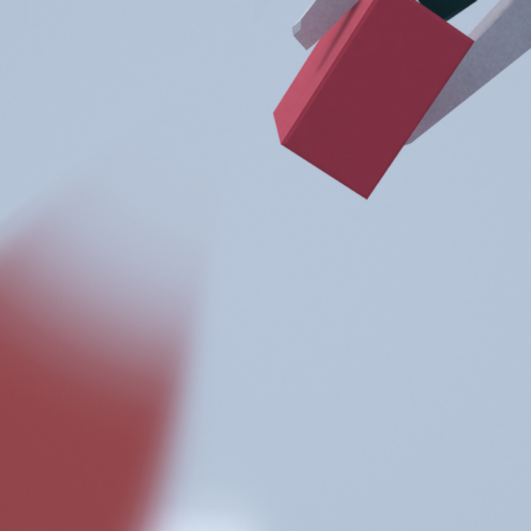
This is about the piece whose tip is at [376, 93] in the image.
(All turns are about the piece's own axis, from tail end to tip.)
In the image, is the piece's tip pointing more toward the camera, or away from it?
toward
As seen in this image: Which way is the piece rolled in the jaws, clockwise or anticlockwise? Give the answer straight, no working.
anticlockwise
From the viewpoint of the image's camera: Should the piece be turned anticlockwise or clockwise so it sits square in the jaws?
clockwise
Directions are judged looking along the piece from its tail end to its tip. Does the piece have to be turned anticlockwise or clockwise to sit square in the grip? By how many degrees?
14 degrees anticlockwise
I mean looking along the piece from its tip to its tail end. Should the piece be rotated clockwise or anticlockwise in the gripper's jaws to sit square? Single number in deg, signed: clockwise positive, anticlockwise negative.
14
